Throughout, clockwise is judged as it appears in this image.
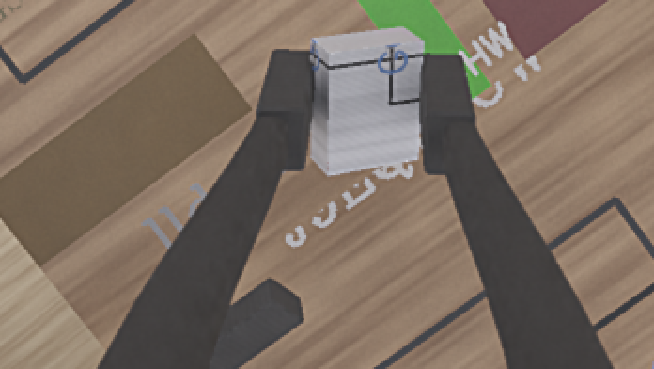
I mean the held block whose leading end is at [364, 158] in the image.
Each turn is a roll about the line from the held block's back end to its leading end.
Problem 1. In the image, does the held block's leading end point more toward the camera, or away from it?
Away
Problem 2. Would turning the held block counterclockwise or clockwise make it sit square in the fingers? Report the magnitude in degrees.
25° clockwise
